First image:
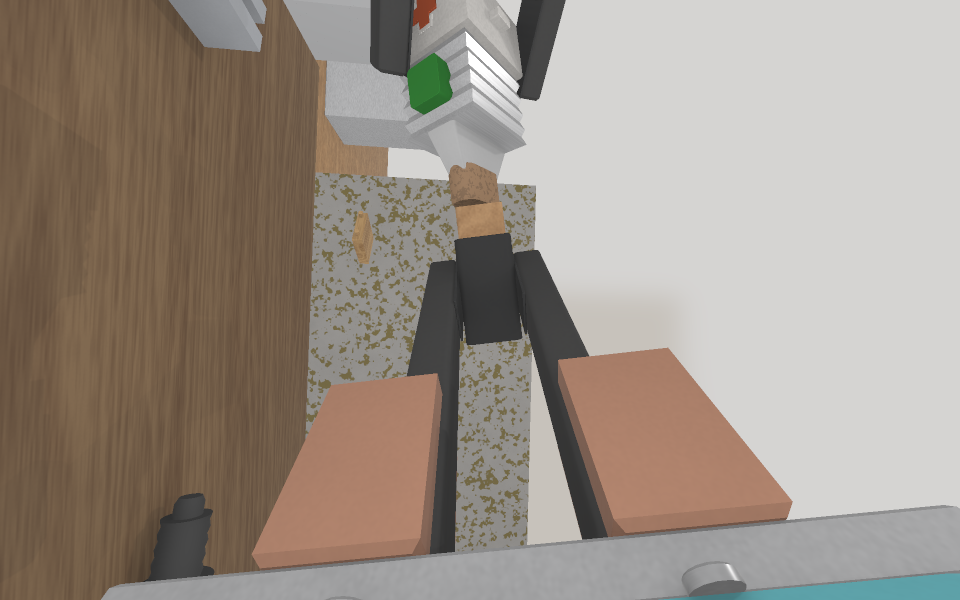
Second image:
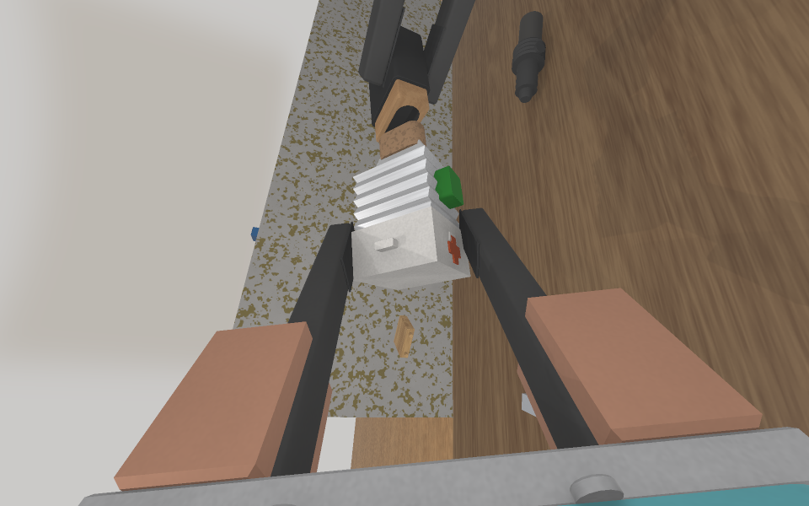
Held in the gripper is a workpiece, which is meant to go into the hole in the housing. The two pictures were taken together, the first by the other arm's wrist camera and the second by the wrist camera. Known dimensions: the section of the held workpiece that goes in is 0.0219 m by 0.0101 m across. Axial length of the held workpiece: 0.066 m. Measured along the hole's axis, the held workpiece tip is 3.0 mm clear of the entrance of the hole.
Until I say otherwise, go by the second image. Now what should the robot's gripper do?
Swing the workpiece's rear end 2° towards the camera, pivoting on its tip. Turn it 33° counterclockwise, as seen from its rear end. Move the workpiece 1.9 mm towards the camera. Then guide it straight in.
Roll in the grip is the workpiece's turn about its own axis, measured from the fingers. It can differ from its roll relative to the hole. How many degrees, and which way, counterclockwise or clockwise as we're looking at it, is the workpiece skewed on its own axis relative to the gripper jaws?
28 degrees counterclockwise
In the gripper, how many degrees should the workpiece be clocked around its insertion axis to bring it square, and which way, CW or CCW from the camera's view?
28° CW
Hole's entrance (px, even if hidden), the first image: (479,213)
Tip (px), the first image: (477,206)
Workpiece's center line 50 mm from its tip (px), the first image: (460,66)
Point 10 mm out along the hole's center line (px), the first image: (476,184)
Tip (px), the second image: (401,134)
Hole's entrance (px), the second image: (401,125)
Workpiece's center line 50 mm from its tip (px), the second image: (410,238)
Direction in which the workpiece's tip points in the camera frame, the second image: [-0.07, -0.95, 0.30]
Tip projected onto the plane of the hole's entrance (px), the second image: (400,128)
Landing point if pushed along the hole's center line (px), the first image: (478,215)
